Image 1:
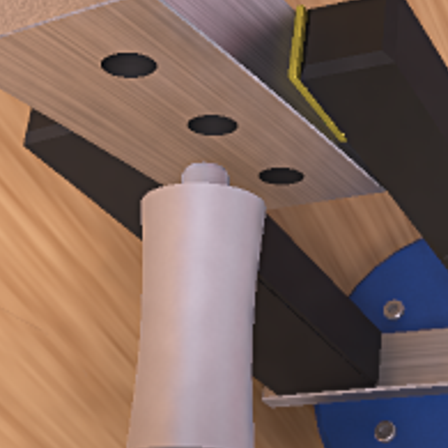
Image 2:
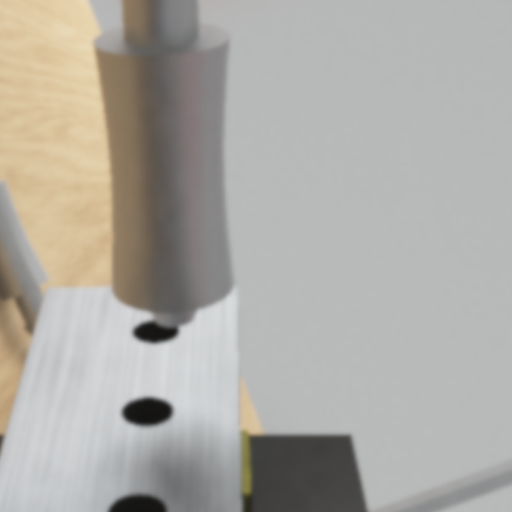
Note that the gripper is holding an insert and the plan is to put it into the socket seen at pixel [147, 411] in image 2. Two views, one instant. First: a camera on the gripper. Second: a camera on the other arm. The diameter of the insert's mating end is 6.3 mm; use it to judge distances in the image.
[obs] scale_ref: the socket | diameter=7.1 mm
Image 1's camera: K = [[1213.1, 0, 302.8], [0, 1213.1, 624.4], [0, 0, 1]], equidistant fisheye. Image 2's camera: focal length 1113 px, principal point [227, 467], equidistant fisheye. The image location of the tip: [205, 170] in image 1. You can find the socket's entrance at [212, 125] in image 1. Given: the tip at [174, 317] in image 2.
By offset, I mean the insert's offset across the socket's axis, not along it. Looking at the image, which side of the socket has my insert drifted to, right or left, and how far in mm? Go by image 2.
Right, 4.1 mm
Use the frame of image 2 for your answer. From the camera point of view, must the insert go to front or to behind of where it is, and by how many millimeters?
To front, 7.0 mm
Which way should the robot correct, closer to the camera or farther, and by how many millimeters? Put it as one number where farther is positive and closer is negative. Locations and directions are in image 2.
-7.0 mm
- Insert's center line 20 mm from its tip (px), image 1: [197, 314]
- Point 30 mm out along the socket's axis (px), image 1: [205, 329]
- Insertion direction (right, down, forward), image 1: [0.02, -1.00, 0.02]
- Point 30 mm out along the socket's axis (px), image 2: [137, 205]
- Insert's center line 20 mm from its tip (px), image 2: [167, 179]
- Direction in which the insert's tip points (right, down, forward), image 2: [0.02, 0.80, 0.60]
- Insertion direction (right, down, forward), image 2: [0.00, 0.79, 0.61]
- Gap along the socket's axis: 10.3 mm
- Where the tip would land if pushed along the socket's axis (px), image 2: [176, 381]
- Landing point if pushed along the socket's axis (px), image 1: [208, 100]
